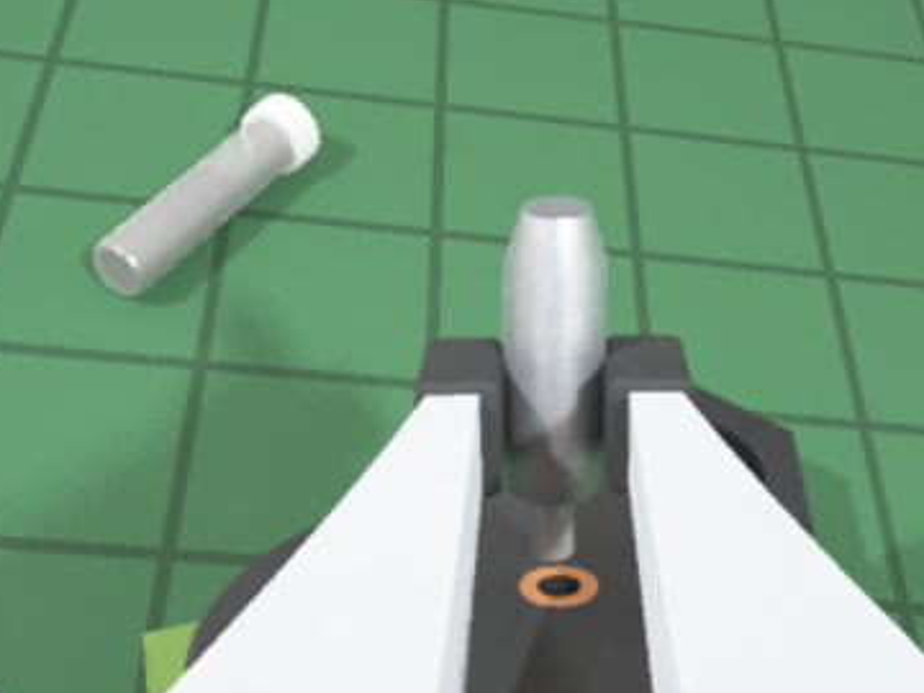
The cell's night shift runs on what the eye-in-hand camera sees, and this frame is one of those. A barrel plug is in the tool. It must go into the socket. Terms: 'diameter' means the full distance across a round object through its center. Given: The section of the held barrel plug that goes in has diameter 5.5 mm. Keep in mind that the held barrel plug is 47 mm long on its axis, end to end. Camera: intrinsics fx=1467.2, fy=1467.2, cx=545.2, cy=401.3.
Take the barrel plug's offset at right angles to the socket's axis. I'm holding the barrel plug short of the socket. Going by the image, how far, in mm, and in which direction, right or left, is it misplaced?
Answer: 0.9 mm, left
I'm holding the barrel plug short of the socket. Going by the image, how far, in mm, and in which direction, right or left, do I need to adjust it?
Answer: 0.9 mm, right
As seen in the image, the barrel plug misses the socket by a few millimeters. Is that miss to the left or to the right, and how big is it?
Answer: To the left, 0.9 mm
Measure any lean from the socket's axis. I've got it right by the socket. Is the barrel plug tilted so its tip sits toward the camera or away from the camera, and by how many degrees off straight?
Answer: Tip away from the camera, 5°
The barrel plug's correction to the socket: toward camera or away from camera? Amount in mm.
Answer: Toward camera, 2.8 mm.
